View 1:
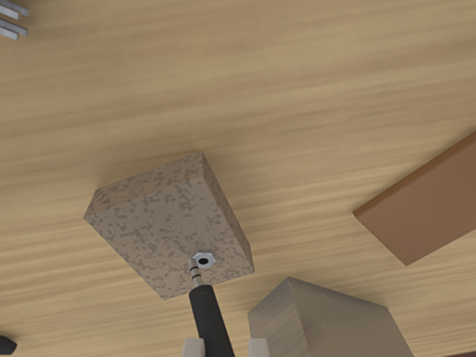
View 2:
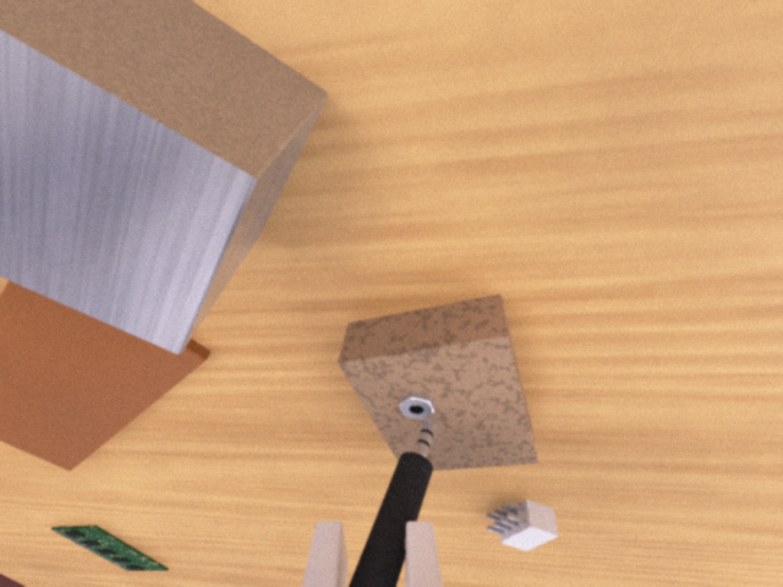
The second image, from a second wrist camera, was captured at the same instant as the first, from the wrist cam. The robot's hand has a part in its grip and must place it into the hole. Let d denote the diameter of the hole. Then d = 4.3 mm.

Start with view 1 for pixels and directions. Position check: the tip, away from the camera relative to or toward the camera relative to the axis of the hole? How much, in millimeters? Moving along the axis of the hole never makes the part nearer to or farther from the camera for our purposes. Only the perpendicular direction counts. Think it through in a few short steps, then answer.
View 1: tip at (191, 260), hole at (203, 261)
View 2: tip at (431, 421), hole at (416, 409)
Let g be the gap along the axis, d the offset away from view 1's camera, and s the offset to the right in view 1
s ≈ -4.6 mm
In view 1 it looks -0.6 mm out along the axis: 0.79 g + 0.62 d + 0.01 s = -0.6
In view 2 it looks 2.9 mm out along the axis: 0.82 g - 0.58 d - 0.05 s = 2.9
Solving: g = 1.4 mm, d = -2.7 mm
Answer: toward, 2.7 mm
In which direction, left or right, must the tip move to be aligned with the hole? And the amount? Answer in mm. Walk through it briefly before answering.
Tip at (191, 260), hole at (203, 261)
Gap along the axis ≈ 1.4 mm
Pushed straight in, it lands at (191, 257)
Its miss has a component of 11.7 px left
Scale that way ≈ 2.53 px/mm
Offset = 11.7 / 2.53 = 4.6 mm
Answer: right, 4.6 mm
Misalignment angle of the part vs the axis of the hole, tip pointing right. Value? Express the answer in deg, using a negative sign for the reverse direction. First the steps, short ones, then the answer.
Tip at (191, 260)
30 mm back along its center line: (213, 336)
If it were straight, that would be at (189, 339)
The difference has a component of 24.1 px right
At about 3.21 px/mm, that's 24.1 / 3.21 = 7.5 mm
Its back end leans asin(7.5 / 30) = 14° that way, so its tip points left
Answer: -14
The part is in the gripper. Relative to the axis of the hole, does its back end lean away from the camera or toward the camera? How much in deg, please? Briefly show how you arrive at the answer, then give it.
If it were straight, the part would be seen about 52° from end-on
It's seen about 56° from end-on
Its back end leans 56 - 52 = 4° away from the camera, so its tip points toward the camera
Answer: away, 4°
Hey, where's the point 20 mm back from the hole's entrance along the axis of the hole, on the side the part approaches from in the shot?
(204, 308)
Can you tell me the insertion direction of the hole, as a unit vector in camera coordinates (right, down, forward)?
[-0.11, -0.59, 0.80]
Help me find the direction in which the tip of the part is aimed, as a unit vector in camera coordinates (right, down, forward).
[-0.35, -0.62, 0.71]
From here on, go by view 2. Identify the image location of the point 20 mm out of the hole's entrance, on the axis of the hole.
(411, 478)
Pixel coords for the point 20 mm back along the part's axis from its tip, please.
(408, 484)
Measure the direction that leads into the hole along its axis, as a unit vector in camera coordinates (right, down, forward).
[0.11, -0.63, 0.77]
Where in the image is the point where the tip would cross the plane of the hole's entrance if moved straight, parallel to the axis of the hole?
(431, 417)
